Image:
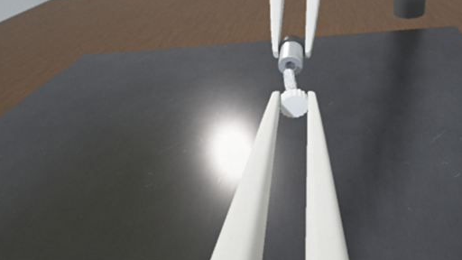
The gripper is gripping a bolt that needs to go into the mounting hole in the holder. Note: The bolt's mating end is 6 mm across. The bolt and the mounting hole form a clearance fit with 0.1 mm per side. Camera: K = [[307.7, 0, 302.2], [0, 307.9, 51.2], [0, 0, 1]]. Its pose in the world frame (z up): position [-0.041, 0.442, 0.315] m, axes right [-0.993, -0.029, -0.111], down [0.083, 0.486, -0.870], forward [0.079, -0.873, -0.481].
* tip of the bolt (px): [288, 73]
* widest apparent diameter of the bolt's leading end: 10 px
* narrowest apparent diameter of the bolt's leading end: 8 px
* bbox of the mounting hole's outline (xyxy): [285, 62, 295, 70]
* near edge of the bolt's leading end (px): [289, 69]
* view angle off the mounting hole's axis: 35 deg
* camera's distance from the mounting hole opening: 18.3 cm
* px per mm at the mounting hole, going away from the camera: 1.4
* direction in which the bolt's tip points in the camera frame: [-0.14, -0.53, 0.84]
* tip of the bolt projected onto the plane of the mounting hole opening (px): [289, 61]

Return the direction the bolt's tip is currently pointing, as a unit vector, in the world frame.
[0.16, -0.98, 0.07]

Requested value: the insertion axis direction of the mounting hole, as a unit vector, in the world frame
[0.00, -1.00, 0.05]

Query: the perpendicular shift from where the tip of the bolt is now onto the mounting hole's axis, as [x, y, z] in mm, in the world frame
[0.2, -0.2, -3.4]

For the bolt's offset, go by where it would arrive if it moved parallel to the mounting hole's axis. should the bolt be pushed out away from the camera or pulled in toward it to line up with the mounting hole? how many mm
pushed out away from the camera, 3.3 mm

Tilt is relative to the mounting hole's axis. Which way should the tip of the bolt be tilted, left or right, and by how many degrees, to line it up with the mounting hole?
Right, 9 degrees

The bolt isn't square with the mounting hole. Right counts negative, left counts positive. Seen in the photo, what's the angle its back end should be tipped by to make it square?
9°
